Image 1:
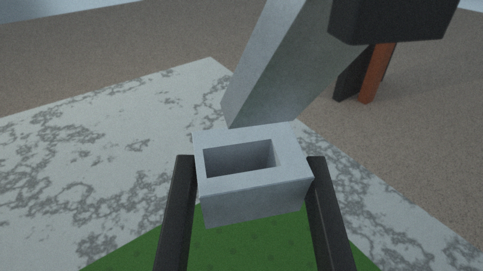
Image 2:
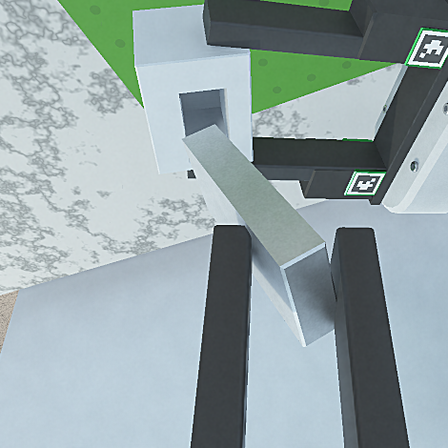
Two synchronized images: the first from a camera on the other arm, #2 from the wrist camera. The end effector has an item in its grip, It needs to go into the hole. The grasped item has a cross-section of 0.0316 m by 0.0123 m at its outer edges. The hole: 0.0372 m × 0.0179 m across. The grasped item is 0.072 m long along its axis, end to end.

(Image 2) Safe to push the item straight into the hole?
Not yet. Tilt the item's rear end 16° to the left and 14° away from the viewer, pivoting on its tip. Turn it 9° clockwise, as seen from its rear end. Move the item 6.8 mm away from the viewer. Then guide it straight in.
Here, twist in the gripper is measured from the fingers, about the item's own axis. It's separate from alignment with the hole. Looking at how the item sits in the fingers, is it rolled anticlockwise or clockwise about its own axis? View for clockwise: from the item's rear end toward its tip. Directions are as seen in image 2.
anticlockwise
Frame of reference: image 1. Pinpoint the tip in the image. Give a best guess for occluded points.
[257, 113]
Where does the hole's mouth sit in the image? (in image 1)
[241, 157]
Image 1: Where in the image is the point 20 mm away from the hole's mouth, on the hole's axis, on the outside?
[242, 131]
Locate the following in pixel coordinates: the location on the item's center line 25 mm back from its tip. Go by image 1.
[284, 76]
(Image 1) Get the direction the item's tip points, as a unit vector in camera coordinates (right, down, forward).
[-0.32, 0.45, 0.83]
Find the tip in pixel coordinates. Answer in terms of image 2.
[210, 167]
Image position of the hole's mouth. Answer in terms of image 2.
[207, 128]
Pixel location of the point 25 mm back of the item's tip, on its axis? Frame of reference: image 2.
[239, 203]
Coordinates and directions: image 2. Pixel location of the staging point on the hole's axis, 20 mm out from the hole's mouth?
[213, 163]
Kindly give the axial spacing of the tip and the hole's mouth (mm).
28.6
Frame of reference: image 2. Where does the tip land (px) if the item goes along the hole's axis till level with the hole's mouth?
[201, 115]
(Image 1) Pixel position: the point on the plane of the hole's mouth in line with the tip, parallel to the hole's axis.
[253, 152]
